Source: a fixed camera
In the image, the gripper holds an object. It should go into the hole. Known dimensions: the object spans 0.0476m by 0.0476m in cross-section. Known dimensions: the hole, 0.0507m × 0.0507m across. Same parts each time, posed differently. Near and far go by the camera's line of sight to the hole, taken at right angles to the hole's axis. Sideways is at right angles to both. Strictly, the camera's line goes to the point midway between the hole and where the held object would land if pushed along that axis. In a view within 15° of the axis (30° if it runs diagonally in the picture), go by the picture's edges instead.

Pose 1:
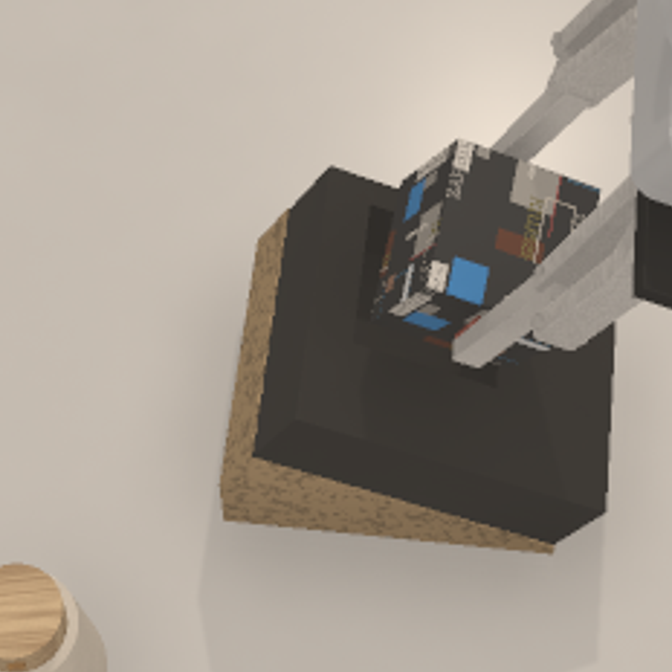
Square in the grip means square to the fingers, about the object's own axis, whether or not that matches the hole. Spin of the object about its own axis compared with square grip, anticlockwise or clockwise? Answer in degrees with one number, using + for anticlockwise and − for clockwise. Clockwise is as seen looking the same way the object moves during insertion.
-2

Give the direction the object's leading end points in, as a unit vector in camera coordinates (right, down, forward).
[-0.36, 0.30, 0.88]

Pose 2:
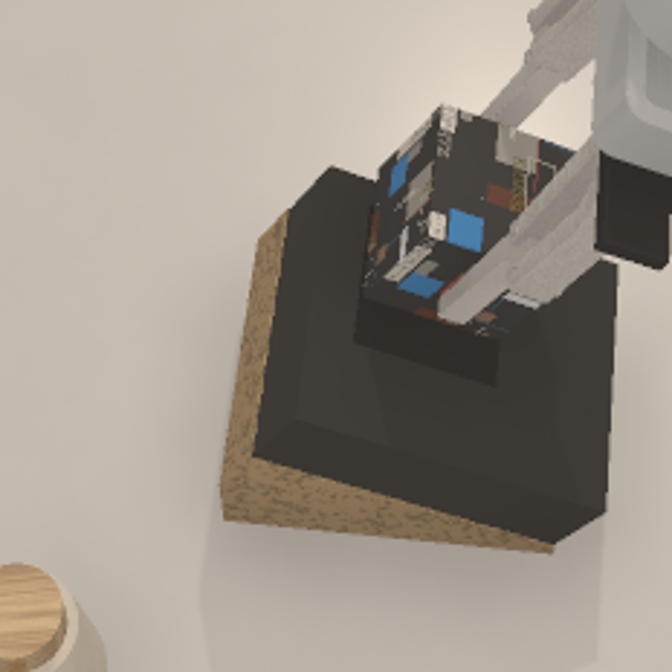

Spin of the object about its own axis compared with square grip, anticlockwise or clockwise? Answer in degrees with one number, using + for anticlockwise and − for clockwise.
0

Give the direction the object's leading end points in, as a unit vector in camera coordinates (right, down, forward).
[-0.43, 0.45, 0.78]

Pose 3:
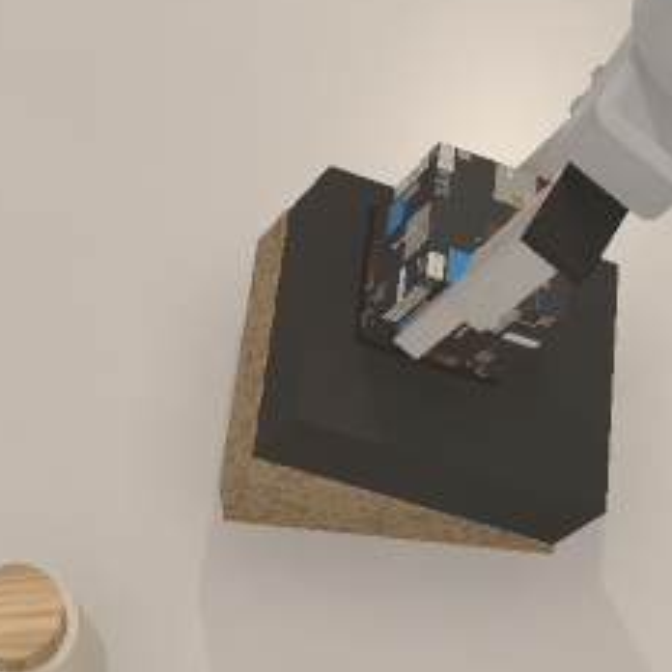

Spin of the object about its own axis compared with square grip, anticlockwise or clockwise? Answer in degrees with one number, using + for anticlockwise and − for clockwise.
24

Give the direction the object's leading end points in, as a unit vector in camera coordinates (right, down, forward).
[-0.43, 0.46, 0.77]

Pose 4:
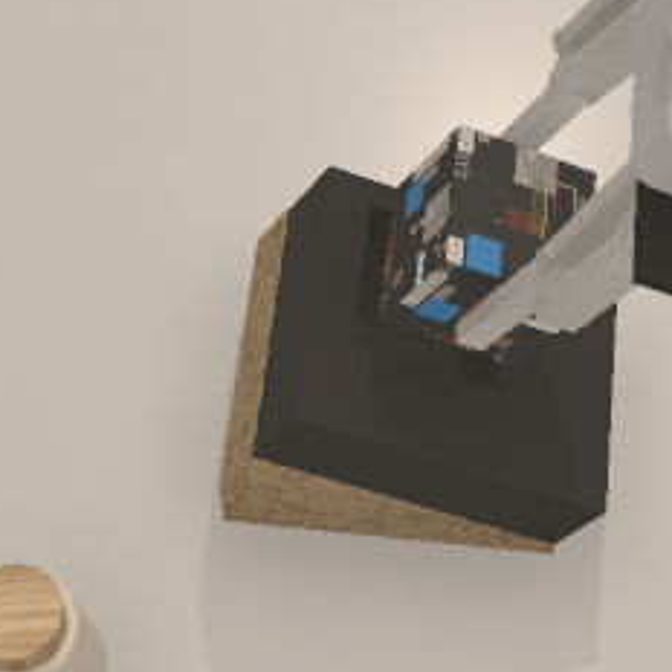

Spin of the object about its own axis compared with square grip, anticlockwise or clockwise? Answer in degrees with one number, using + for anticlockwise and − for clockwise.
0

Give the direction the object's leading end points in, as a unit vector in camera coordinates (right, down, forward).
[-0.43, 0.45, 0.78]

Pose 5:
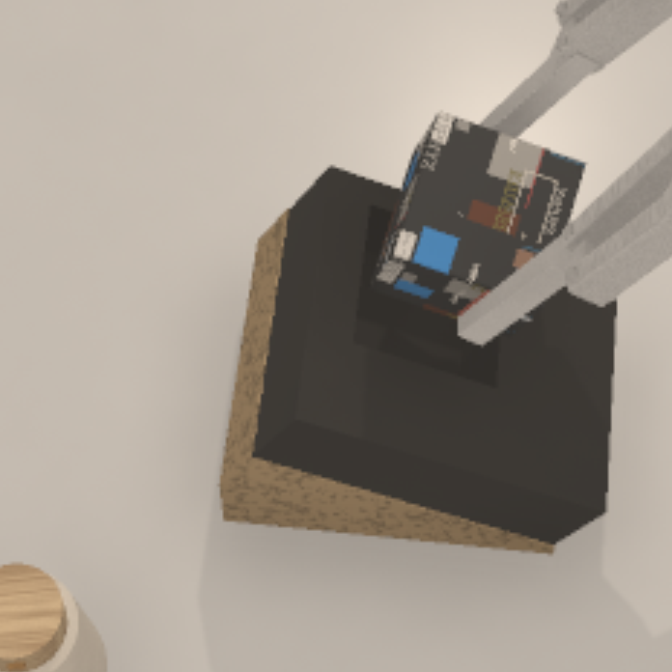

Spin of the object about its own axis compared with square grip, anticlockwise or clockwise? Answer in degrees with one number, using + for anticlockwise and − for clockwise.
-12

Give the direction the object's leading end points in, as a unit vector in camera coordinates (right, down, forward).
[-0.16, 0.28, 0.95]

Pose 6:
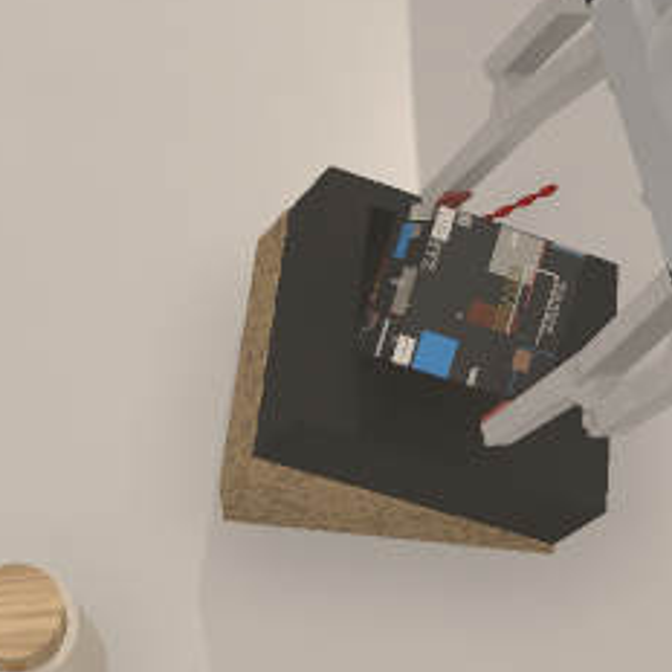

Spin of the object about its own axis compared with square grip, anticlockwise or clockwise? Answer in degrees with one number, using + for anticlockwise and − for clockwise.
-26

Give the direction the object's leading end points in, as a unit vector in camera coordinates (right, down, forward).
[-0.24, 0.02, 0.97]

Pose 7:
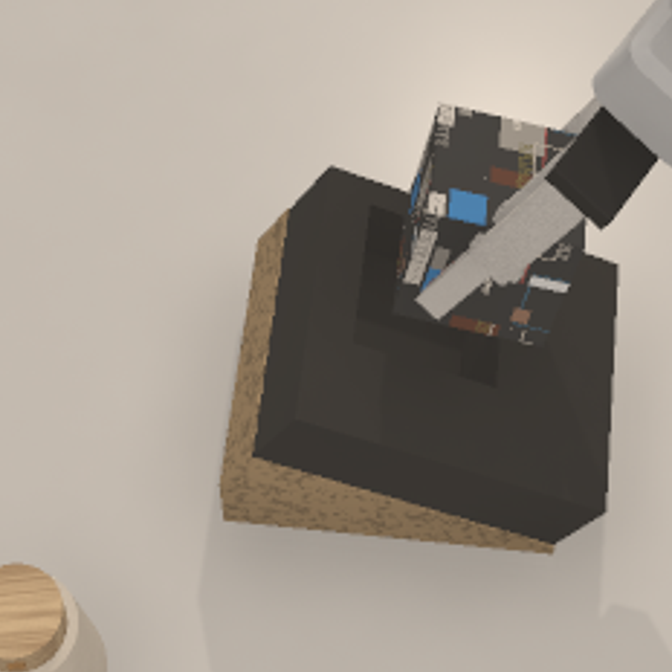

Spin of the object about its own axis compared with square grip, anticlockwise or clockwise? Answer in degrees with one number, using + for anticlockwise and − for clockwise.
25

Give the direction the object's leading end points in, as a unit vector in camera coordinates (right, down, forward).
[-0.22, 0.69, 0.69]

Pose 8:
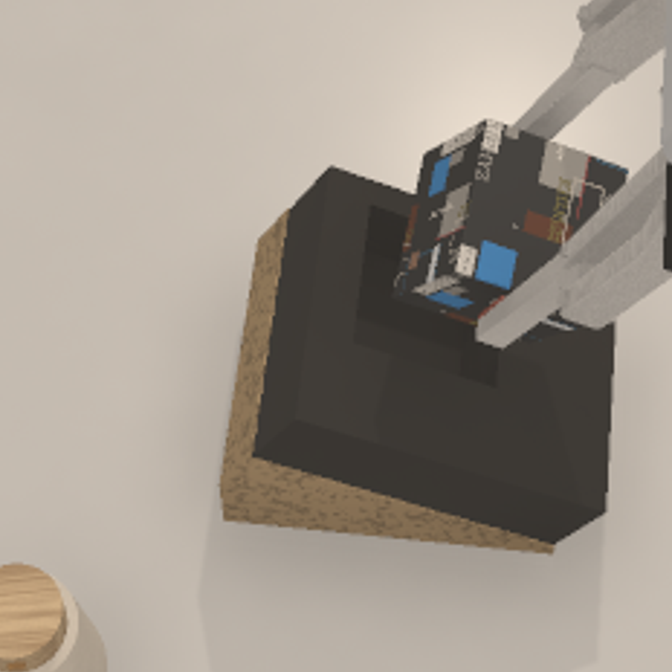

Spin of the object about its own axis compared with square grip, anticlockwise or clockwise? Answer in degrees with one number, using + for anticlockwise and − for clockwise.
0

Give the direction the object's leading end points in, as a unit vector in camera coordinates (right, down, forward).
[-0.39, 0.23, 0.89]
